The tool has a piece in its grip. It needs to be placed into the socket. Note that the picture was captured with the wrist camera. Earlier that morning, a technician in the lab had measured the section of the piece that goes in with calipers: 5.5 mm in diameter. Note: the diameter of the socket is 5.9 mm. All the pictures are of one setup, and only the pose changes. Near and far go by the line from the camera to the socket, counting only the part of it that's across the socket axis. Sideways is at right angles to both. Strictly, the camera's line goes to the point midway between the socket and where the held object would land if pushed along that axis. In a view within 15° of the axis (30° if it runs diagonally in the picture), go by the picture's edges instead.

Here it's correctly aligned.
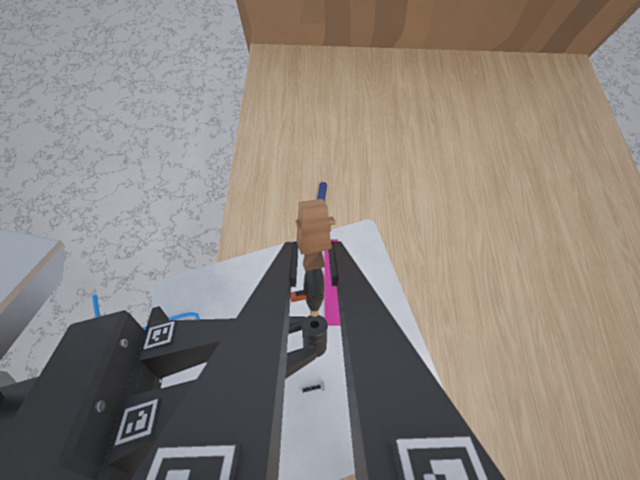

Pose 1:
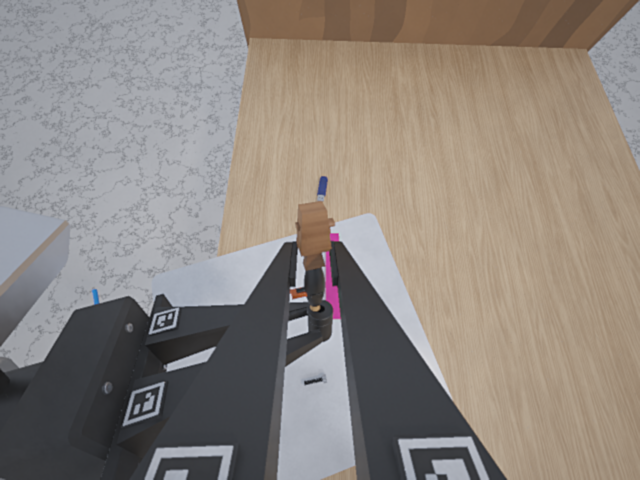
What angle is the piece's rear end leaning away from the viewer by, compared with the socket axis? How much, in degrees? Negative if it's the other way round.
-4.6
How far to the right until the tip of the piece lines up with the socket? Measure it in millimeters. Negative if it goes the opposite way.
3.1
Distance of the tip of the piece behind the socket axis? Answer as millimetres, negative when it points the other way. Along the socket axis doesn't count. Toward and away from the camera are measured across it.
-1.4
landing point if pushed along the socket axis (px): (315, 310)

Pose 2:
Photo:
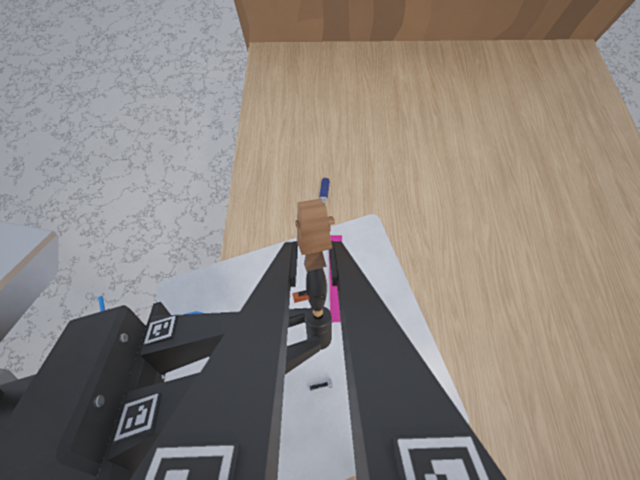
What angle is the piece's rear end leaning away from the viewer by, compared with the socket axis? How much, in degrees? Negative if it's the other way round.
0.0
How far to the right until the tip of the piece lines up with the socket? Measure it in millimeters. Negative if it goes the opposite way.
0.0
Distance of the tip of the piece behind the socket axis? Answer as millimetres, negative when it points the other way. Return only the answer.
0.0
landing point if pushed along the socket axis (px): (318, 315)

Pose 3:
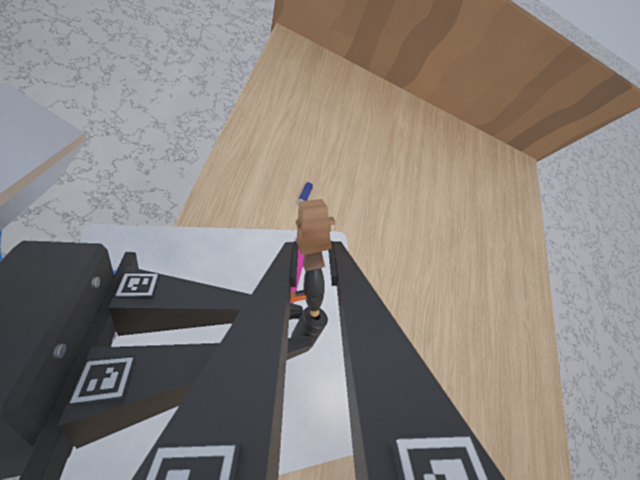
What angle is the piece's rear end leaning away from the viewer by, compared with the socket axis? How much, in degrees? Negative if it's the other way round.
-10.1
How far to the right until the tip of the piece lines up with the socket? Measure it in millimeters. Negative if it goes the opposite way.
1.8
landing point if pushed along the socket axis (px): (313, 315)

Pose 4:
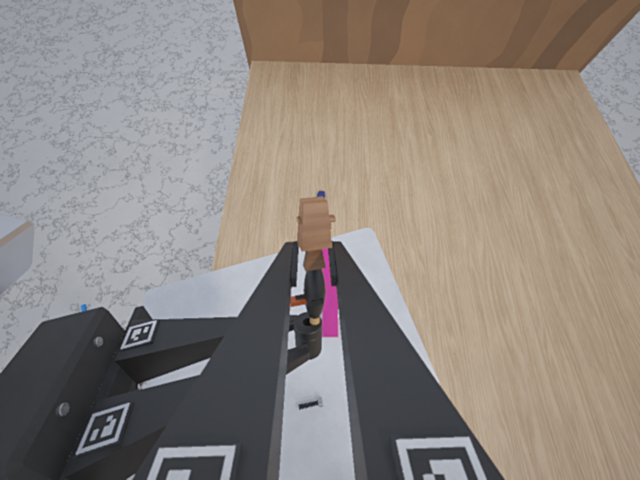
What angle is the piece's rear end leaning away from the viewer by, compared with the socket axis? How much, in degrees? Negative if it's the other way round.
4.5
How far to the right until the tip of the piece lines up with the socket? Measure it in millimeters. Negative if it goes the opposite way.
-3.9
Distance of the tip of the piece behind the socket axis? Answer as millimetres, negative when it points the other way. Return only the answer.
0.0
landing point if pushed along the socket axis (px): (314, 321)

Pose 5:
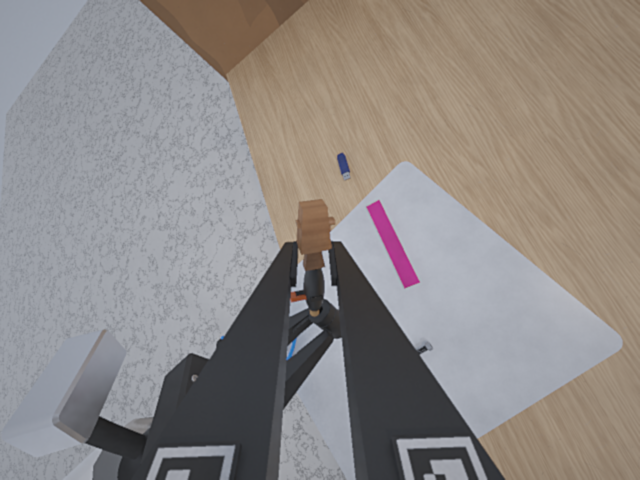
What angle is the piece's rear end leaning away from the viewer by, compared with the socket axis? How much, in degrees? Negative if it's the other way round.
-20.0
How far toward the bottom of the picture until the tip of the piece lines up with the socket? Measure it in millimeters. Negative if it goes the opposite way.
-2.8
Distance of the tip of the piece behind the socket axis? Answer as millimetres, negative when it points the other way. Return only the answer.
-3.4
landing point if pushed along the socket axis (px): (318, 316)
